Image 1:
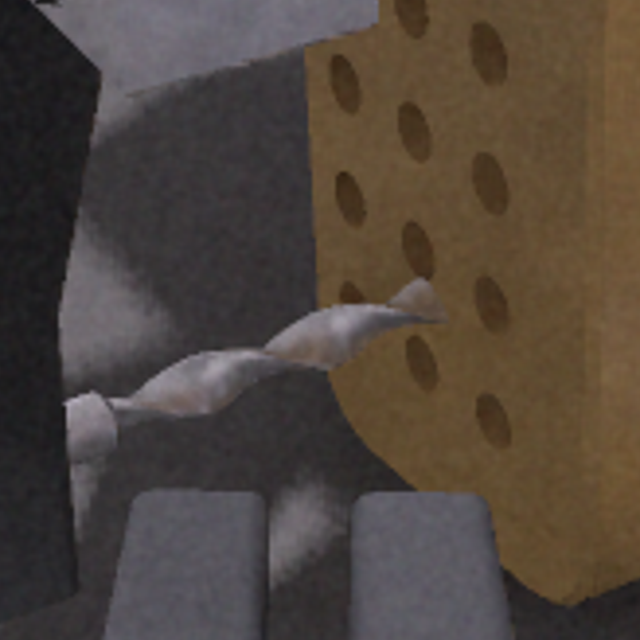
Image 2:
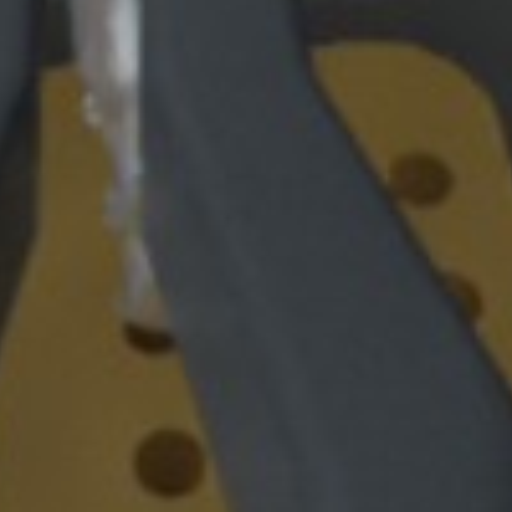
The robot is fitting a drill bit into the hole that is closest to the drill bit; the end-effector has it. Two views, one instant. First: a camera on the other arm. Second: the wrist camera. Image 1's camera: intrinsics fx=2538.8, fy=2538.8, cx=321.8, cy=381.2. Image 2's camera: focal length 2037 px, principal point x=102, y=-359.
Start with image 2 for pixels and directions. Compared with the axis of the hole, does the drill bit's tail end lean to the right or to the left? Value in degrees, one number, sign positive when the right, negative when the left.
-3

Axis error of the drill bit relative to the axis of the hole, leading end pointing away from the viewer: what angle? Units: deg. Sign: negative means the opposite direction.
1

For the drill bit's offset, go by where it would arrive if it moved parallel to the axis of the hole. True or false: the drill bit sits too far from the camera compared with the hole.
False
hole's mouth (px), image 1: x=491, y=306
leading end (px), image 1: x=433, y=301
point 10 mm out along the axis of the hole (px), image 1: x=390, y=341
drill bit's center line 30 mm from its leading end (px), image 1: x=114, y=417
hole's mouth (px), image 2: x=155, y=323
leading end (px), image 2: x=146, y=314
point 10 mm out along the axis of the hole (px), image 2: x=154, y=249
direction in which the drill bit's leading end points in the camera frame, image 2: [0.08, 0.75, 0.65]
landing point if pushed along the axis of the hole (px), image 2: x=147, y=360
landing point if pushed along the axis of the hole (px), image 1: x=497, y=278

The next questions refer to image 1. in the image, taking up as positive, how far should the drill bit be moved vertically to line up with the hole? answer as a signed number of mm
-2.0 mm

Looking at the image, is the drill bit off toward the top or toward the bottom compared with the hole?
It's off toward the top of the image.
